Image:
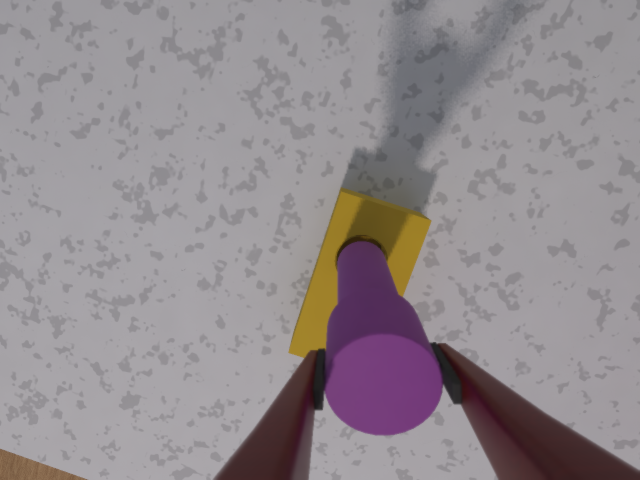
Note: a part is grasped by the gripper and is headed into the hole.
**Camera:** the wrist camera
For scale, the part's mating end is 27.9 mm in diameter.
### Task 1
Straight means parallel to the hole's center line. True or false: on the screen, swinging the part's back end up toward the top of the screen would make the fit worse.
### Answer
False

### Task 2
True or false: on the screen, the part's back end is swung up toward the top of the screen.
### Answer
False
